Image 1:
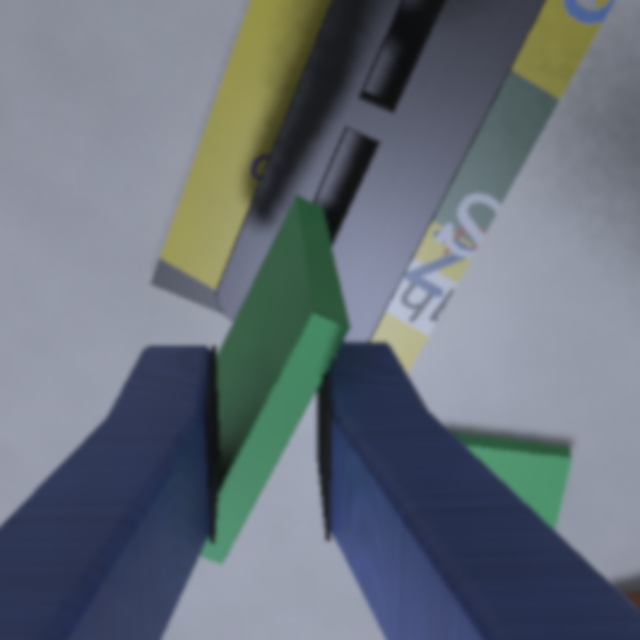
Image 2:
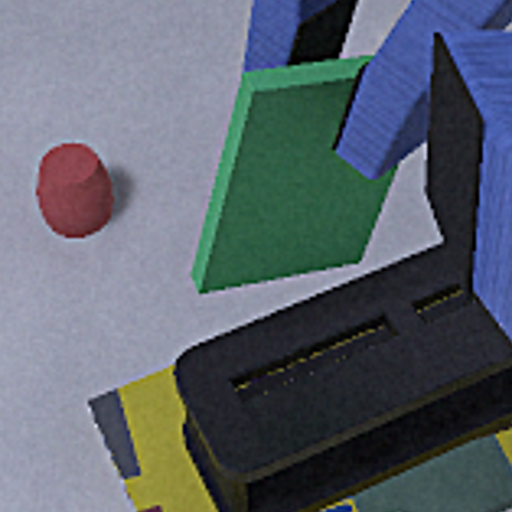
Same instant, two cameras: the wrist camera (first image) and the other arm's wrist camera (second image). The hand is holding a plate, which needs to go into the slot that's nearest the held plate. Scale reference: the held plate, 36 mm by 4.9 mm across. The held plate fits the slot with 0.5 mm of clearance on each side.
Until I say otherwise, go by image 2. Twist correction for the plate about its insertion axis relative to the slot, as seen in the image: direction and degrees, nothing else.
counterclockwise 4°

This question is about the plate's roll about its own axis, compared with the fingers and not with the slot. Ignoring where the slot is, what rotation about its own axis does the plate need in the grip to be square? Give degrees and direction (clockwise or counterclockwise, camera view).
26° counterclockwise

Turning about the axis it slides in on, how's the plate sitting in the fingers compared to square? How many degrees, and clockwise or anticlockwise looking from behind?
26 degrees clockwise

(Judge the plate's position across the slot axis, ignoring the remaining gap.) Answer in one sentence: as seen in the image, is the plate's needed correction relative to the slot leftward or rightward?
Its needed correction is rightward.

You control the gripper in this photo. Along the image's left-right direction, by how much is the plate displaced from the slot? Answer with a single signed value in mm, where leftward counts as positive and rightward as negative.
+7 mm

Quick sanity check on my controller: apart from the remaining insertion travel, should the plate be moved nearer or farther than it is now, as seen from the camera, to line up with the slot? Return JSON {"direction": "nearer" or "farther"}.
{"direction": "nearer"}

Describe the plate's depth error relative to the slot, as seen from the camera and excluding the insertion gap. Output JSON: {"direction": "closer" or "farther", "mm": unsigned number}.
{"direction": "farther", "mm": 3}

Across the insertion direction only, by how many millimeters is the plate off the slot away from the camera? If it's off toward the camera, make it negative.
+3 mm

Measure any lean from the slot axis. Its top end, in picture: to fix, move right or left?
left

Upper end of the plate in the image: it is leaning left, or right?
right

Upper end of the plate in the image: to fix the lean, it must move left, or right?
left
